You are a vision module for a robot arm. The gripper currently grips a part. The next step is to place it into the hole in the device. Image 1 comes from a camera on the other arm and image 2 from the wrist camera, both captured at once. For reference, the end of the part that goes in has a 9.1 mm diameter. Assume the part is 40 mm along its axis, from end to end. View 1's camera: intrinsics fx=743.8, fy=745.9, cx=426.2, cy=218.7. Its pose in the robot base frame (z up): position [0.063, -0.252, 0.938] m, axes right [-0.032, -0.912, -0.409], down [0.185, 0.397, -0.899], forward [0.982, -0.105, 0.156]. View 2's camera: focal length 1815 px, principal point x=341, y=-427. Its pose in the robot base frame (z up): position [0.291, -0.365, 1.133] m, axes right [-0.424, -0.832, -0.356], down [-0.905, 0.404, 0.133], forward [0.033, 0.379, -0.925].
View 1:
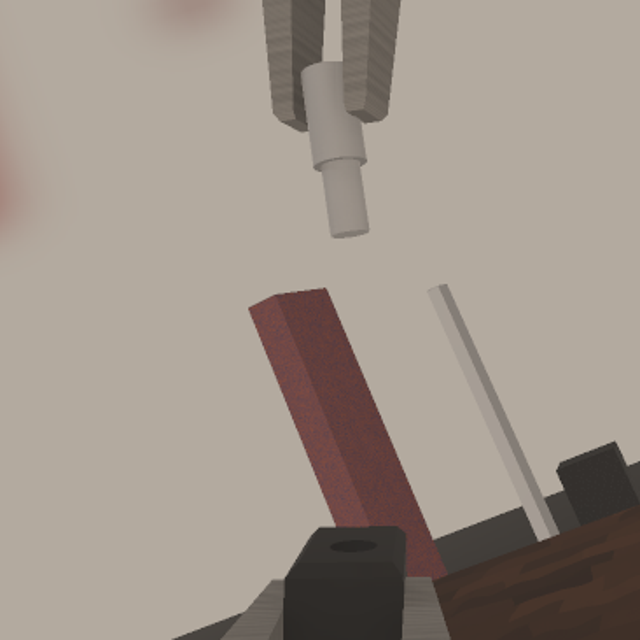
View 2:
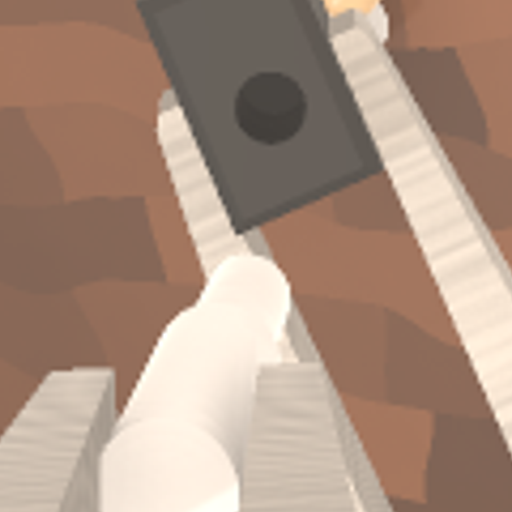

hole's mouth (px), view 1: x=353, y=546
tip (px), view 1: x=350, y=234
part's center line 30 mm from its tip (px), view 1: x=332, y=110
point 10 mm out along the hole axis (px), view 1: x=353, y=497
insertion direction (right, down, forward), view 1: [0.01, 0.98, -0.18]
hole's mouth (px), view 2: x=270, y=107
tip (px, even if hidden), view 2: x=249, y=294
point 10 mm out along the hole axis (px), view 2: x=268, y=126
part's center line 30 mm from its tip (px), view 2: x=190, y=434
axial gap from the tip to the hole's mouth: 68 mm
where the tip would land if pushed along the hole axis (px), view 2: x=271, y=125
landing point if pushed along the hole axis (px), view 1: x=348, y=548

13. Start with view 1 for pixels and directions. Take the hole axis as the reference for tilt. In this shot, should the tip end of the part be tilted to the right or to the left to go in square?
It should be tilted to the left.

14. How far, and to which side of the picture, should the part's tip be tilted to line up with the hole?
8° to the left

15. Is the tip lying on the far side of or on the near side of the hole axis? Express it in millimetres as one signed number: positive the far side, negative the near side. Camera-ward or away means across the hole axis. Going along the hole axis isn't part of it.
-2

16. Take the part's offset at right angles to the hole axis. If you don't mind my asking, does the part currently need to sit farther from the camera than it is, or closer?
farther

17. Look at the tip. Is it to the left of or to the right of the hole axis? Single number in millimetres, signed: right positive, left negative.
-1
